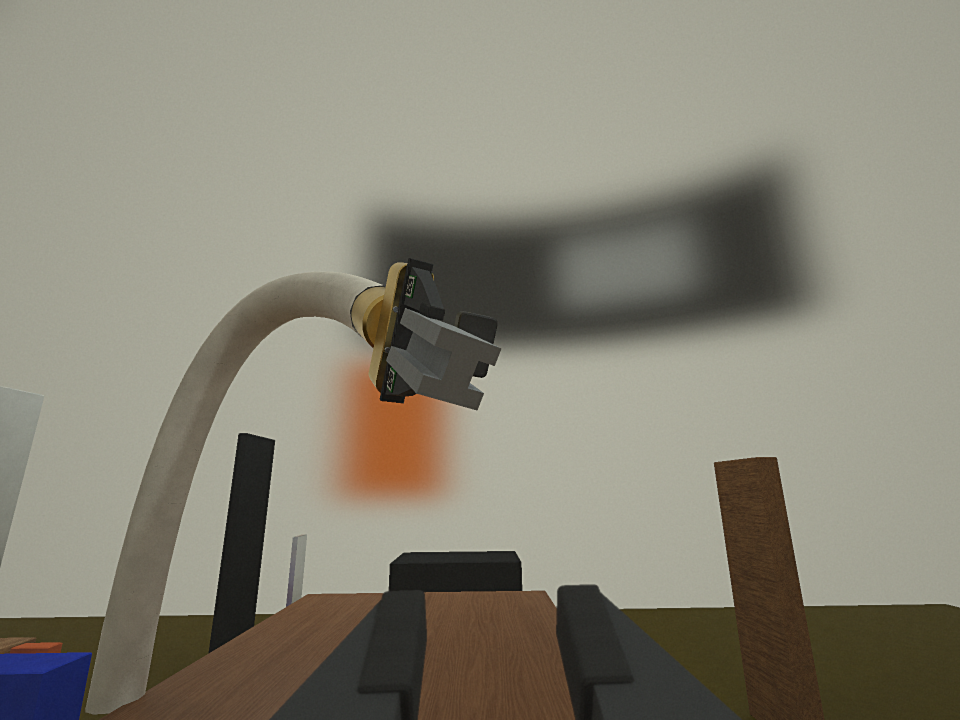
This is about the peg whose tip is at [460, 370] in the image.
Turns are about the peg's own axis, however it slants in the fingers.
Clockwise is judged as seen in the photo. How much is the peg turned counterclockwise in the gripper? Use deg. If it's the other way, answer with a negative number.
-8.6
